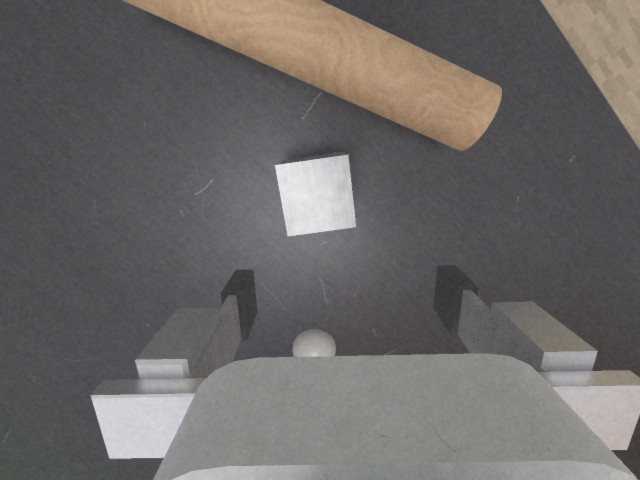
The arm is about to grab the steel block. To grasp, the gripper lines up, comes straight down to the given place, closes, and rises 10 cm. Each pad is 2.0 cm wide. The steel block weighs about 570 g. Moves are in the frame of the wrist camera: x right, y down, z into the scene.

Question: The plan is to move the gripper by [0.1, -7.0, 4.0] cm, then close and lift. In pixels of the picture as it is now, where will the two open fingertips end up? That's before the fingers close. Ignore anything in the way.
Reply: [270, 161] and [410, 157]

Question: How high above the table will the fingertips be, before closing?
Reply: 3.0 cm

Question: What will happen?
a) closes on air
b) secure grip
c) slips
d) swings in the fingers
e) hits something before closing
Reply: b

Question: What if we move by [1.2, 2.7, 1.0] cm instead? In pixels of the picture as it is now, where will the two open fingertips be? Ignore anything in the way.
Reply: [284, 343] and [451, 340]

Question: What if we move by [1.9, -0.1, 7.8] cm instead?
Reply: [304, 272] and [421, 270]
